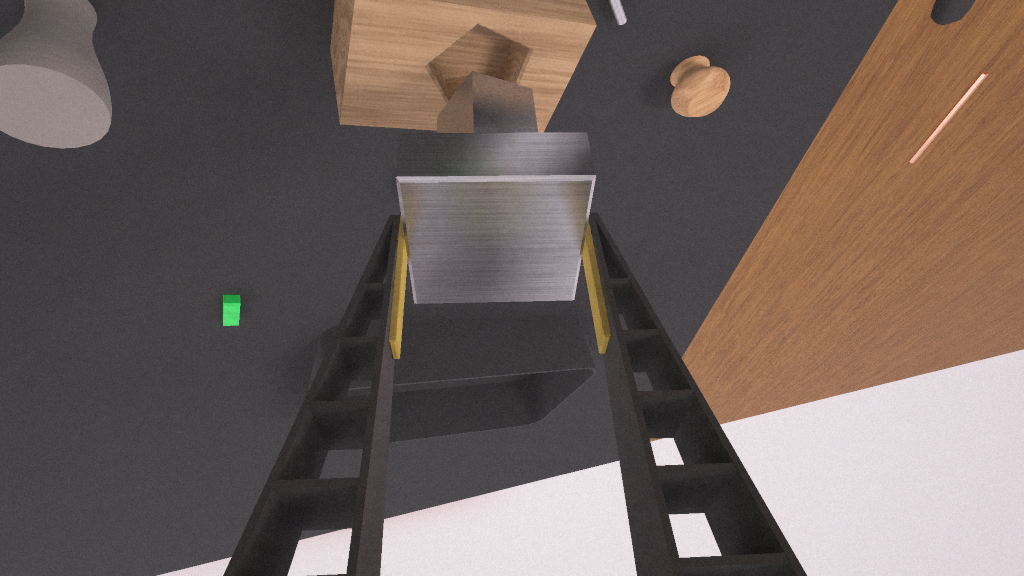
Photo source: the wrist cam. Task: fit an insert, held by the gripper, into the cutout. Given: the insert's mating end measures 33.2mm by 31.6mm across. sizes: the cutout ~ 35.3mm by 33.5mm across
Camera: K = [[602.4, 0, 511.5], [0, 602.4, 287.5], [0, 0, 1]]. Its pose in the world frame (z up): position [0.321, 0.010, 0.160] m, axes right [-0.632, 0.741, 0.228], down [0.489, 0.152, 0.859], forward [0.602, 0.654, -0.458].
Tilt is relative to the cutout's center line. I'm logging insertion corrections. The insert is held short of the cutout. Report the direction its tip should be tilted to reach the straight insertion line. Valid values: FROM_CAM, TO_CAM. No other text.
TO_CAM
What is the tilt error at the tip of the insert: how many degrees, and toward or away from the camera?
14° away from the camera
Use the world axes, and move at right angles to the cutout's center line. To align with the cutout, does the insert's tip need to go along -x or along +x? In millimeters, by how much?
3.5 mm -x
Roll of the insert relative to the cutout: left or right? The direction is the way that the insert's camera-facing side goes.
left
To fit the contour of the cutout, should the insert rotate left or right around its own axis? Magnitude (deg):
15° right
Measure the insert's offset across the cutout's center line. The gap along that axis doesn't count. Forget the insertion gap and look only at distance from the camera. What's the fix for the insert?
Move it toward the camera.
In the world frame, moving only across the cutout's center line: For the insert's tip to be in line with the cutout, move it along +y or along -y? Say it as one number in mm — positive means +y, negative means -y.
-2.2
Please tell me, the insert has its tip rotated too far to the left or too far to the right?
Too far to the right.
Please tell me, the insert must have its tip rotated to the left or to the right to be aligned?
To the left.
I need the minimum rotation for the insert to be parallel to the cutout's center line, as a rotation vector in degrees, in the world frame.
[-15, 3, 0]
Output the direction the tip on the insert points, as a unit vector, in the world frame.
[0.05, 0.26, -0.96]
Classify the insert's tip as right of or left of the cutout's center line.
left
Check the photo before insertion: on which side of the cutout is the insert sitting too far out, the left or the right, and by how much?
The left, 1.3 mm
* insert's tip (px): (489, 115)
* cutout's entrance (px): (480, 71)
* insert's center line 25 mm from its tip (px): (491, 162)
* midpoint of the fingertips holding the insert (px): (494, 223)
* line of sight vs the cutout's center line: 43°
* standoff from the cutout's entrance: 16.7 mm
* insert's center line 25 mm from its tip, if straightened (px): (505, 172)
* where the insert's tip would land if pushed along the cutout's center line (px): (479, 81)
